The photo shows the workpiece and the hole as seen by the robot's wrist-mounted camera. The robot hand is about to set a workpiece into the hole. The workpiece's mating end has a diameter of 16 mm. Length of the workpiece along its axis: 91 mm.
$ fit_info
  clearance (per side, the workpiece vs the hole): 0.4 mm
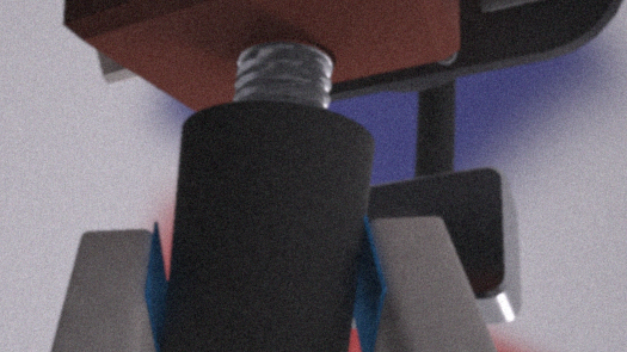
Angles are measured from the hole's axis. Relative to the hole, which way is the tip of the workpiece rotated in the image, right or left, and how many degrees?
Right, 5 degrees
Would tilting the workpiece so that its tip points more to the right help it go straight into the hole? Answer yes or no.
no
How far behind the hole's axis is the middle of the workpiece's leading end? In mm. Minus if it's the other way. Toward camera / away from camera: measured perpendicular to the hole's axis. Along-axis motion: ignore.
-2.7
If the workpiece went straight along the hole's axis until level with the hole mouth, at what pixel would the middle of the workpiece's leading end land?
(285, 56)
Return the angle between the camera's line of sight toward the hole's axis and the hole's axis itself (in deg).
64°
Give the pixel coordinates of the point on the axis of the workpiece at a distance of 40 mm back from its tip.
(259, 301)
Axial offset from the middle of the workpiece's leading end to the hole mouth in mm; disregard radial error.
0.9 mm
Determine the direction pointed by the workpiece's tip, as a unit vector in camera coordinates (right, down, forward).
[0.11, -0.98, 0.14]
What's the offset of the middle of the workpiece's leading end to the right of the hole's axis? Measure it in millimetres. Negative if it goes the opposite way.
-0.2
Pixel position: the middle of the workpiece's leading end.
(285, 61)
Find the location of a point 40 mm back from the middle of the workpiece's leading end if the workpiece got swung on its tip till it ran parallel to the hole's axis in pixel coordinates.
(283, 303)
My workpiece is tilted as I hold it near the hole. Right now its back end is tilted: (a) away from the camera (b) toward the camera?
b
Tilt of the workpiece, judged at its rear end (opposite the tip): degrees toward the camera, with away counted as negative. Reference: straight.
2°
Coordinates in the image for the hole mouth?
(286, 64)
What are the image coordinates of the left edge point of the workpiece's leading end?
(241, 59)
